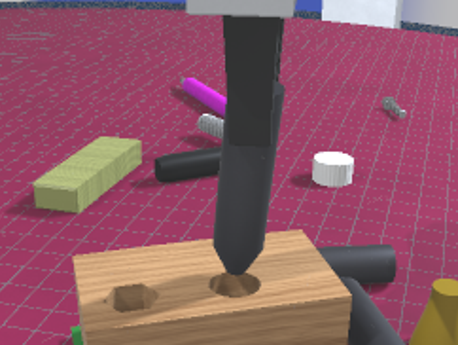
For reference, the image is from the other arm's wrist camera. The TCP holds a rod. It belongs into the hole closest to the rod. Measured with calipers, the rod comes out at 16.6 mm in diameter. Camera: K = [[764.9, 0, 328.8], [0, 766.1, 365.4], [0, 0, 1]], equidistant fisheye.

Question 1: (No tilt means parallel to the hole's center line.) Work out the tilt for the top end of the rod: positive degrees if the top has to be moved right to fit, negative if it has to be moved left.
-4°
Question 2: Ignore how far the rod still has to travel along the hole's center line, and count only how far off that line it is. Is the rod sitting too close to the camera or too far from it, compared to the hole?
Too far
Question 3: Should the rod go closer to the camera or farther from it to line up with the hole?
Closer
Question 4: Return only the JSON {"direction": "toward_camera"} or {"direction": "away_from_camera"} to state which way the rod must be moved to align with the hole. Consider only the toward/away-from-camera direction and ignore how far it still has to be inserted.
{"direction": "toward_camera"}
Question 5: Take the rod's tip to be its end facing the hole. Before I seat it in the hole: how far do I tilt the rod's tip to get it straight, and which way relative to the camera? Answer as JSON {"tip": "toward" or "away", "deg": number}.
{"tip": "toward", "deg": 5}
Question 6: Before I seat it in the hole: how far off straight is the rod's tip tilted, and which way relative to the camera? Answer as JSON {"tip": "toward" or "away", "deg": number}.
{"tip": "away", "deg": 5}
